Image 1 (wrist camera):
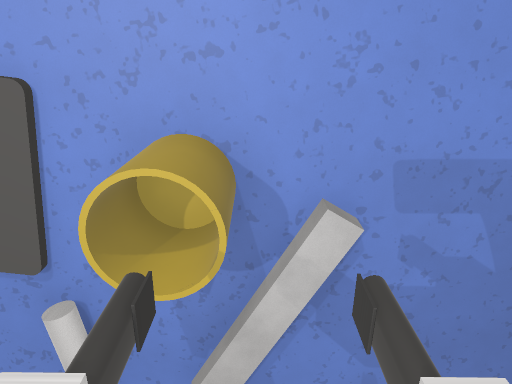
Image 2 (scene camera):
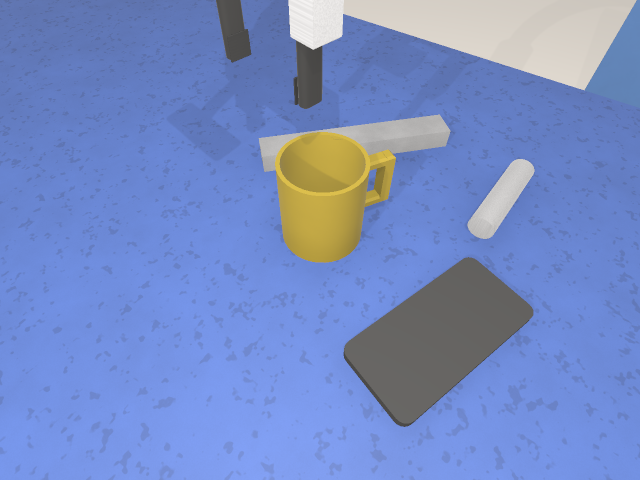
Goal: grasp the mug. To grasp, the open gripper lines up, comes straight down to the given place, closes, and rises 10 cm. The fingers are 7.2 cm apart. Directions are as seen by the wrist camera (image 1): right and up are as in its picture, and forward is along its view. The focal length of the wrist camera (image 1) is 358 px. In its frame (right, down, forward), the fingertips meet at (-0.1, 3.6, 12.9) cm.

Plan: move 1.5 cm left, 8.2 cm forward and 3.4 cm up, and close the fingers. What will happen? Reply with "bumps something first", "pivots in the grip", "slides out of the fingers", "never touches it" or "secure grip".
secure grip

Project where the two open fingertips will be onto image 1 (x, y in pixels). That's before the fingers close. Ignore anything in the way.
(168, 195) and (290, 197)

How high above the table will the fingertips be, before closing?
4.2 cm
